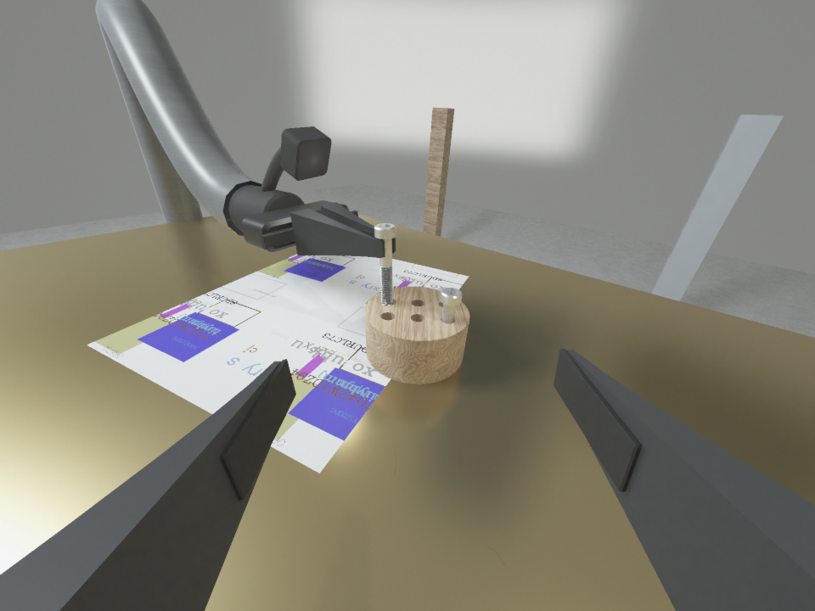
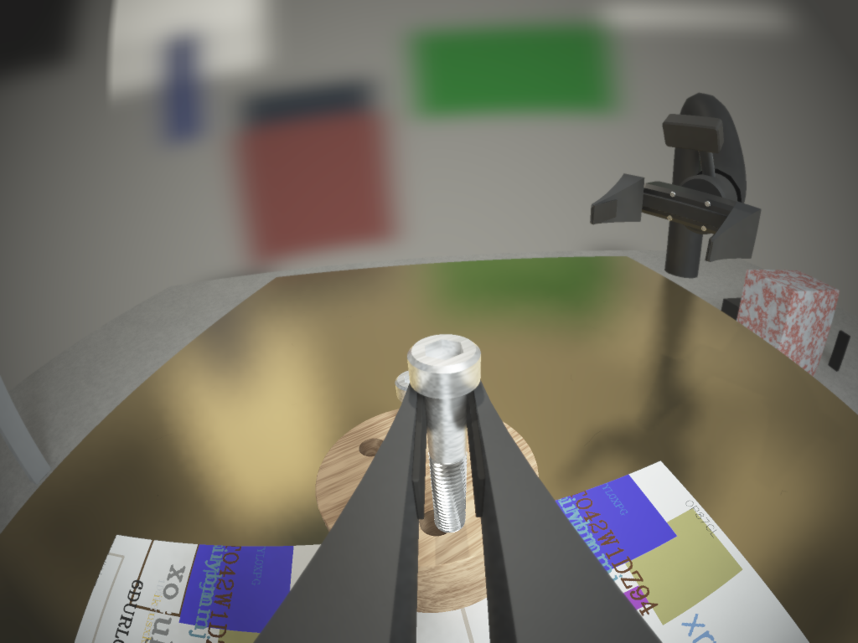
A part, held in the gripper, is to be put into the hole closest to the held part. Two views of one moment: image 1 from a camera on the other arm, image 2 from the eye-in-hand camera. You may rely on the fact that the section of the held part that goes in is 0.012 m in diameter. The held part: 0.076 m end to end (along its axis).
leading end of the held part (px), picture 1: (386, 303)
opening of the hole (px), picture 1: (390, 301)
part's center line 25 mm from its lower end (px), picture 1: (386, 279)
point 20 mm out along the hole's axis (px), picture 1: (390, 283)
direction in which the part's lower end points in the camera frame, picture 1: [-0.01, 0.86, 0.50]
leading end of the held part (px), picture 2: (449, 521)
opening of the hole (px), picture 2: (436, 522)
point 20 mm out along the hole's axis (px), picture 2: (433, 490)
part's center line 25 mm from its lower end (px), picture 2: (448, 481)
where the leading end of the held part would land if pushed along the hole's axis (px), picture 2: (450, 521)
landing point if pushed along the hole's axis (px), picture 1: (386, 303)

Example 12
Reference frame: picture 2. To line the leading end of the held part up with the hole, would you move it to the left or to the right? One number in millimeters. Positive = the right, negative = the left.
-5.0

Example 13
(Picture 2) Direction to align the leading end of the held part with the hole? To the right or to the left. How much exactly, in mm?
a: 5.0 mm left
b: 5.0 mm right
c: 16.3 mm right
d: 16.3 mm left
a

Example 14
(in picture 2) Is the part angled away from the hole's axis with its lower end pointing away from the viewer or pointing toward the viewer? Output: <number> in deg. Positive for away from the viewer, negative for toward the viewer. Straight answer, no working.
+2

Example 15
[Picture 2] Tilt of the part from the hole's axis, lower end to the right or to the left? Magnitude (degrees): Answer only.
1° left

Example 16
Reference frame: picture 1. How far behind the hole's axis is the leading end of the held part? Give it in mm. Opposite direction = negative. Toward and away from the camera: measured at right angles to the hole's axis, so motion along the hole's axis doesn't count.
-3.9

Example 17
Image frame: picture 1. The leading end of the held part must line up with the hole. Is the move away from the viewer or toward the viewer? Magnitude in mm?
3.9 mm away
